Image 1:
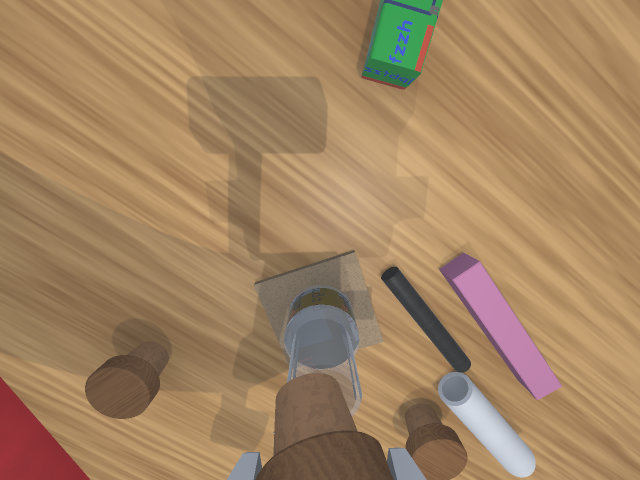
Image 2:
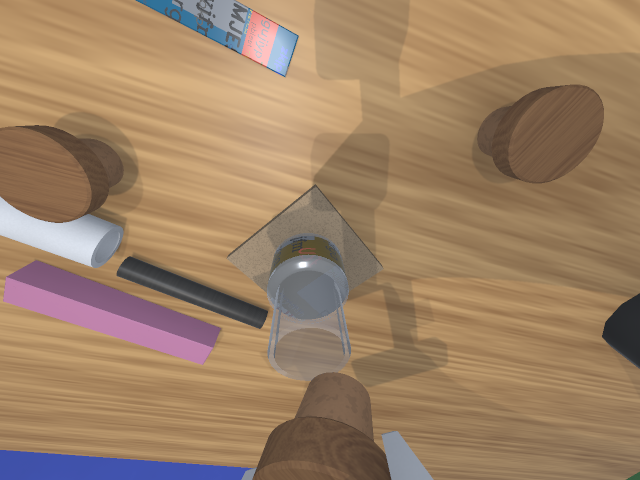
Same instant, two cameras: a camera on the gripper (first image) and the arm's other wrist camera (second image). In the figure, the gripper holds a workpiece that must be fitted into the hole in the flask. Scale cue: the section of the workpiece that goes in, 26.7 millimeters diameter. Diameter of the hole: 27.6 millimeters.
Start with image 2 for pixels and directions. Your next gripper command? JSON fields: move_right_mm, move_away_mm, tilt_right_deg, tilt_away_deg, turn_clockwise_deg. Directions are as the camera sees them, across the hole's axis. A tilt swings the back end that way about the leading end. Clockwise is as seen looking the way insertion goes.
{"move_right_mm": -9.5, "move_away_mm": -10.7, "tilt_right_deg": 15, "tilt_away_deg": 9, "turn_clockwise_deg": 0}
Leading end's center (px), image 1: (308, 394)
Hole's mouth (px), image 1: (323, 397)
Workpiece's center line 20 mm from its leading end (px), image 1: (319, 460)
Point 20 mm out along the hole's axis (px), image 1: (325, 446)
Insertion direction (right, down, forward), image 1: [-0.01, -0.25, 0.97]
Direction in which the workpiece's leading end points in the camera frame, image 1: [-0.21, -0.46, 0.86]
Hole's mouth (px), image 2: (309, 354)
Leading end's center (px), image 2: (338, 397)
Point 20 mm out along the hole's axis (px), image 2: (310, 407)
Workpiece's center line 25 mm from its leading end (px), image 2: (325, 477)
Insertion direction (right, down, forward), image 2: [-0.06, -0.45, 0.89]
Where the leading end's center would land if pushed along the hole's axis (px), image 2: (334, 370)
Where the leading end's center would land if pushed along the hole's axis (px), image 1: (309, 371)
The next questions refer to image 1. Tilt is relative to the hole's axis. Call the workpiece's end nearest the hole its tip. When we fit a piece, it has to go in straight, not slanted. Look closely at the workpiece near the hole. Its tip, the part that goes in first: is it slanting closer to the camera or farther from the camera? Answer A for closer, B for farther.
A
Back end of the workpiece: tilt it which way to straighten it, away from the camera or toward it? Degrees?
Toward the camera, 13°
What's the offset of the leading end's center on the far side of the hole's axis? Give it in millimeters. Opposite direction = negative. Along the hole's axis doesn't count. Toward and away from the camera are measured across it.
-13.0
